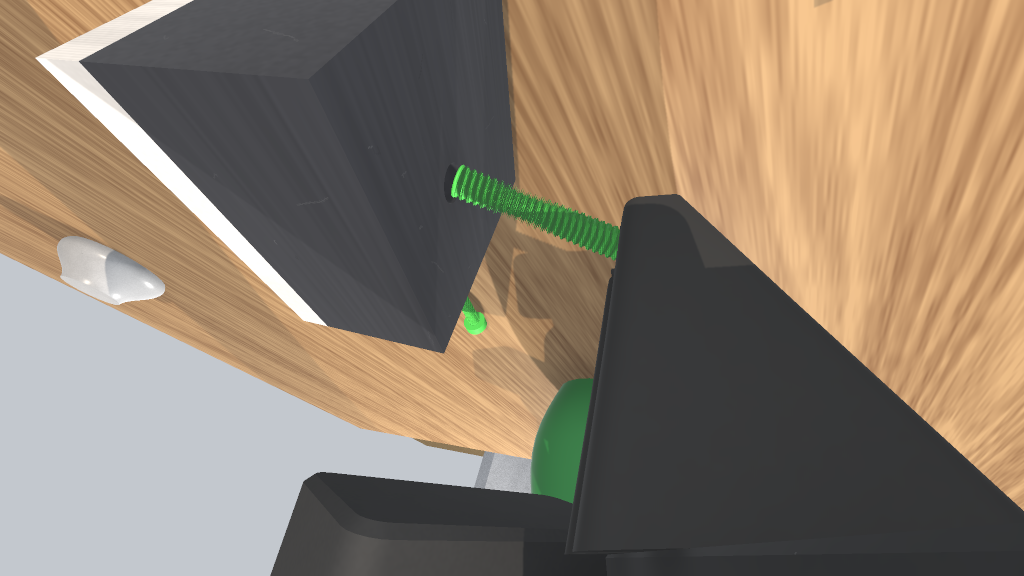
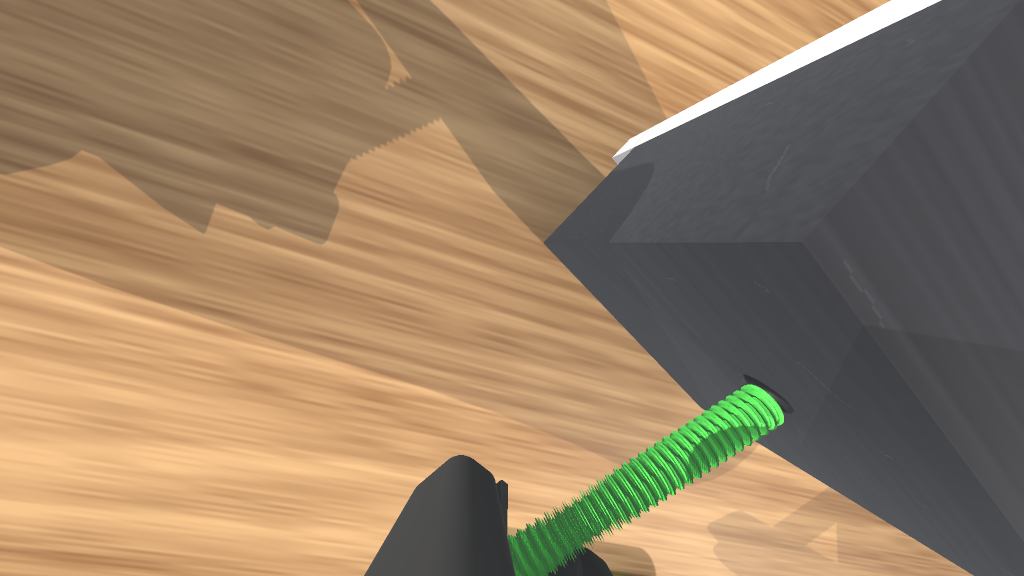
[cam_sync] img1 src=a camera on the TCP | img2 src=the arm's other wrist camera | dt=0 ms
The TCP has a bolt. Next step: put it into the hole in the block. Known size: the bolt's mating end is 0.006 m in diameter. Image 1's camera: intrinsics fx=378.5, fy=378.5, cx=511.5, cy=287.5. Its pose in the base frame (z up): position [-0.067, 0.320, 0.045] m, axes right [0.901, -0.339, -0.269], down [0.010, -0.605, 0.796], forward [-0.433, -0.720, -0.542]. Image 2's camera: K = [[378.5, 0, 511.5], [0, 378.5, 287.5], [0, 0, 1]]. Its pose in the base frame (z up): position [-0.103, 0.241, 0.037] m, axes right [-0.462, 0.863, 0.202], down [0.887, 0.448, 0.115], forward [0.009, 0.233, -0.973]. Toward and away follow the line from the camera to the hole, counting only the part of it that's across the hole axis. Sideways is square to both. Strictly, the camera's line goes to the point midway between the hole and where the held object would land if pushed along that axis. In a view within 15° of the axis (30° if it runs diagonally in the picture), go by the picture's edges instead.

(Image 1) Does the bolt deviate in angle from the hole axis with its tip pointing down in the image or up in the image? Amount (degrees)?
Up, 13.8°

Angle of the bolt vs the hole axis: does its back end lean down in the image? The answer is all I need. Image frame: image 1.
Yes

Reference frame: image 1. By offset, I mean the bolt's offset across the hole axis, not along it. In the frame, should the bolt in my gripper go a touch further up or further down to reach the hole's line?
down

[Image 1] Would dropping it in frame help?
Yes

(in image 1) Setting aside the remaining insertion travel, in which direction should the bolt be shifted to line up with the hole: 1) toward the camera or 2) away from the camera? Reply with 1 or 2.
2

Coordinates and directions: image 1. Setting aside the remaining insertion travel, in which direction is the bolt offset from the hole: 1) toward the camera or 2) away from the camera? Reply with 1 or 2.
1

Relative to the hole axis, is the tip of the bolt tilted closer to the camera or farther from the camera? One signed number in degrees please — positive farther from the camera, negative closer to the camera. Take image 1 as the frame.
-12.4

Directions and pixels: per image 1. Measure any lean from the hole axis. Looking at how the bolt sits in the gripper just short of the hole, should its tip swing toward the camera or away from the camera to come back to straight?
Its tip should swing 12.4° away from the camera.
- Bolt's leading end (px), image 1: (456, 180)
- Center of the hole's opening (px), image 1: (452, 183)
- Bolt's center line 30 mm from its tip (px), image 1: (614, 243)
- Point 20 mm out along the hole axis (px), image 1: (564, 198)
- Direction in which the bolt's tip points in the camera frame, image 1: [-0.93, -0.36, -0.06]
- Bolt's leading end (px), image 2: (764, 403)
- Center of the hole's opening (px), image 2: (765, 393)
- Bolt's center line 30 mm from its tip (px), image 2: (566, 531)
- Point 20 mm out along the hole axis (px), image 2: (662, 510)
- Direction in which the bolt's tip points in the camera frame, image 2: [0.87, -0.47, 0.13]
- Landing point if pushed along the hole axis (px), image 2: (769, 397)
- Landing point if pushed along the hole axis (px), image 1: (451, 179)
